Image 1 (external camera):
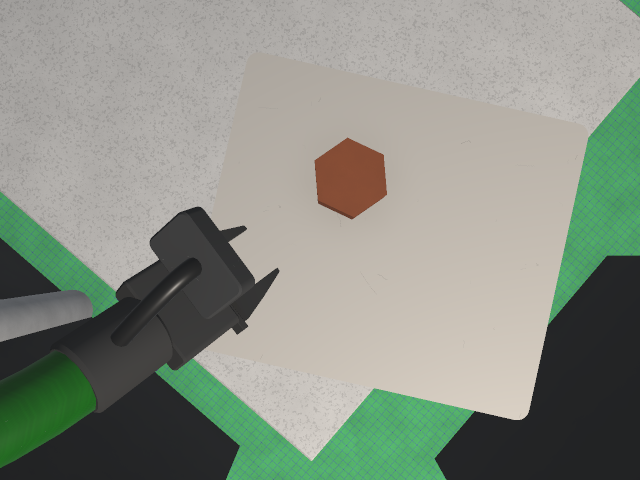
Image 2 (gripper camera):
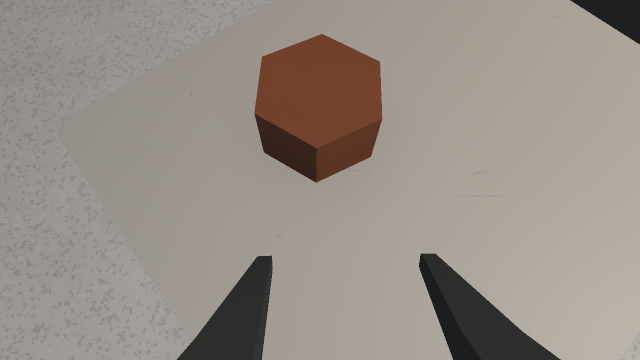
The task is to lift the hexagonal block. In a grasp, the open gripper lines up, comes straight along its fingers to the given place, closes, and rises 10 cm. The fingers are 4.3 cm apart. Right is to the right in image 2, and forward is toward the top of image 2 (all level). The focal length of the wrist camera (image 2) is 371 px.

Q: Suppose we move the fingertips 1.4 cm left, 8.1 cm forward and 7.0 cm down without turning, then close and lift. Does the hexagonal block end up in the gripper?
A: No.

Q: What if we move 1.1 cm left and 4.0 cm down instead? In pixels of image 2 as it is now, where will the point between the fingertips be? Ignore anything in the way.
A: [309, 283]

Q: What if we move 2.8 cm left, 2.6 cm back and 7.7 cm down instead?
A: [272, 357]

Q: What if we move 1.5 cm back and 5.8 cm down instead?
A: [336, 328]
